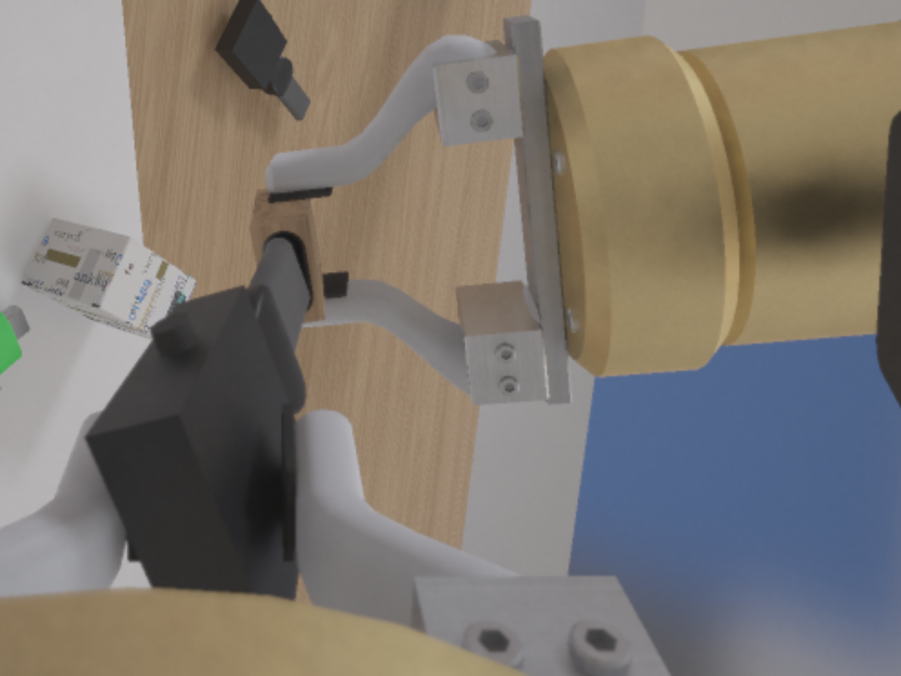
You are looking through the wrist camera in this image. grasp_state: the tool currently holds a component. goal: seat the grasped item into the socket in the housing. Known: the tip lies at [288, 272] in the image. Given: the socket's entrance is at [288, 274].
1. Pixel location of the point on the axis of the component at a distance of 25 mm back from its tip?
[268, 328]

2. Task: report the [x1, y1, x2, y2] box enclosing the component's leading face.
[268, 238, 308, 305]

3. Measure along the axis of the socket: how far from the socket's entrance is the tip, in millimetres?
9 mm

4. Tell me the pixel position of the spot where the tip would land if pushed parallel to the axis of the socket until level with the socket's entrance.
[289, 257]

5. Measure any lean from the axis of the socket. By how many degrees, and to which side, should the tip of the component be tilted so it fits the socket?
7° to the left

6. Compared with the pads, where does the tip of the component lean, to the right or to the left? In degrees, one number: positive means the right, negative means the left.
+10

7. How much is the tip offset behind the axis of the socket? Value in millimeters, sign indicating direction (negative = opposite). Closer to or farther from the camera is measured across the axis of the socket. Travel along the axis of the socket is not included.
-4

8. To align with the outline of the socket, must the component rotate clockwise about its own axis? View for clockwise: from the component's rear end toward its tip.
Yes

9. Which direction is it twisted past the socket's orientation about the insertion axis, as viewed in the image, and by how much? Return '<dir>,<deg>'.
counterclockwise,10

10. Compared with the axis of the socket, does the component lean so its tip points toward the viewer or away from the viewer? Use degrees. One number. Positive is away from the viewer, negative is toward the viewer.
-2

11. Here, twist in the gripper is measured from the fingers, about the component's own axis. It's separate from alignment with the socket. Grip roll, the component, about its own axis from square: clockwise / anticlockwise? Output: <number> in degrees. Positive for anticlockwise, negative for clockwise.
+20
